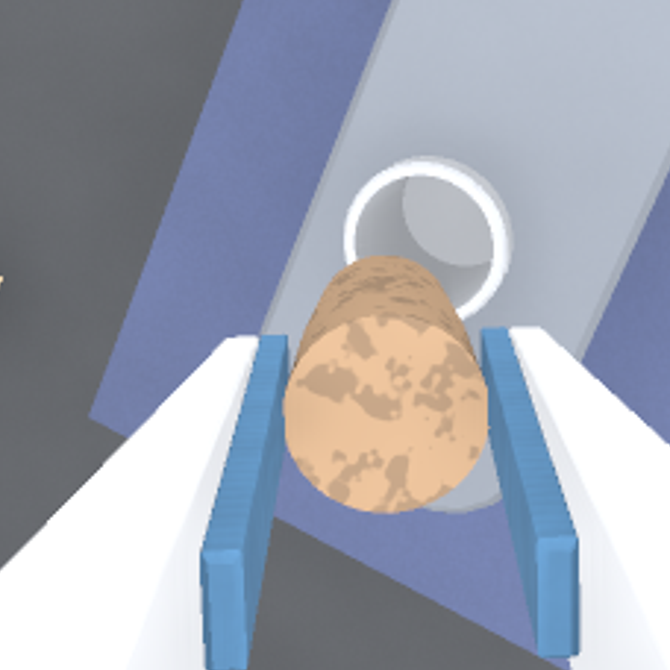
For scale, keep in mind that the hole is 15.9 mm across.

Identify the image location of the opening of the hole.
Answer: (423, 245)
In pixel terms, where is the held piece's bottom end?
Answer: (384, 320)
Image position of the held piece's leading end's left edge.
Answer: (316, 321)
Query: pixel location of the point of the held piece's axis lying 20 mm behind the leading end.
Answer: (386, 403)
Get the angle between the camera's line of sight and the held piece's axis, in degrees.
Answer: 19 deg
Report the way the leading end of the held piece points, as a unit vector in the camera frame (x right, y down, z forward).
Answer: [-0.04, -0.14, 0.99]
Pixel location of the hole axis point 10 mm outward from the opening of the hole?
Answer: (400, 268)
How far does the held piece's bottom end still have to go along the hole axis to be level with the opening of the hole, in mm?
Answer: 19 mm
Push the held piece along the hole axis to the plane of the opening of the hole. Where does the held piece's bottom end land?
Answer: (429, 268)
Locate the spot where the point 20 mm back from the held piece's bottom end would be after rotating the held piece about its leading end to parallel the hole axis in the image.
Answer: (317, 395)
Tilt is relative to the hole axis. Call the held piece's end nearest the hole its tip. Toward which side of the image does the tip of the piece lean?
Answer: Left
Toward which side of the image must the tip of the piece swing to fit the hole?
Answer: Right
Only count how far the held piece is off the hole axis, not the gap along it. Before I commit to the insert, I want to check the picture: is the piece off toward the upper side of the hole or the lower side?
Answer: It's off toward the lower side in the picture.
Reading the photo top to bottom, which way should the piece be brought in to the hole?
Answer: Toward the top
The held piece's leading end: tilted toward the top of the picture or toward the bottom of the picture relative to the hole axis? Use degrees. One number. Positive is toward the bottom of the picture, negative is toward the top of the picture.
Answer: -1
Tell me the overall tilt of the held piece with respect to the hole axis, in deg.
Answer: 16 deg
